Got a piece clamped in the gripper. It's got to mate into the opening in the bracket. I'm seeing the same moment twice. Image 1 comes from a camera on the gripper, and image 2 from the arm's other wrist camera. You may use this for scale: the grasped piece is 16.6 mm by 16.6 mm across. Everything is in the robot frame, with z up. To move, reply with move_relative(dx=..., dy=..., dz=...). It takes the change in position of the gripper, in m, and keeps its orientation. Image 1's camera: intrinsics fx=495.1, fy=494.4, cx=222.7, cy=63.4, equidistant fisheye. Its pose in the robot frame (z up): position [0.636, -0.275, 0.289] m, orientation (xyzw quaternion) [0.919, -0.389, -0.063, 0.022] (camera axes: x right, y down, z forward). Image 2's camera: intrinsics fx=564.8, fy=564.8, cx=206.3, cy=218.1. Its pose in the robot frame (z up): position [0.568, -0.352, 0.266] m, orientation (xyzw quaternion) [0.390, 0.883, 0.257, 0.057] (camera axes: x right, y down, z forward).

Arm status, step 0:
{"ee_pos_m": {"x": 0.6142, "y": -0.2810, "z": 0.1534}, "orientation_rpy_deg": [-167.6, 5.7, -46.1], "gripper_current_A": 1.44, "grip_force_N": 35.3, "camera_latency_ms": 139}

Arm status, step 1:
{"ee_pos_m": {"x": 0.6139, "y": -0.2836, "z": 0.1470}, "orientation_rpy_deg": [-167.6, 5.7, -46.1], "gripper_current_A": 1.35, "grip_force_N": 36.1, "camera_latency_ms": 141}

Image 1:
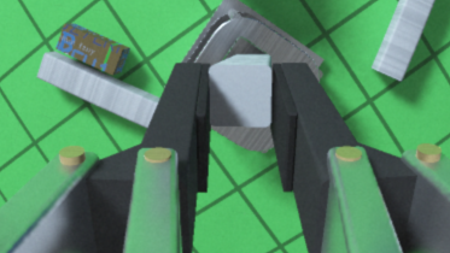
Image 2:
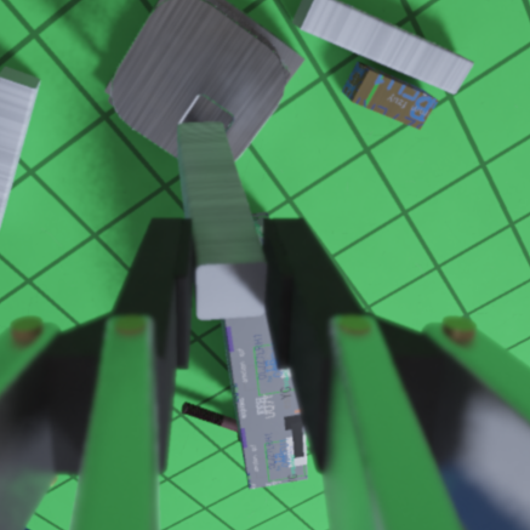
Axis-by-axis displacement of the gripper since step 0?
{"x": -0.0003, "y": -0.0026, "z": -0.0064}
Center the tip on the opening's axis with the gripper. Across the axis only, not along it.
move_relative(dx=0.0000, dy=0.0000, dz=0.0000)
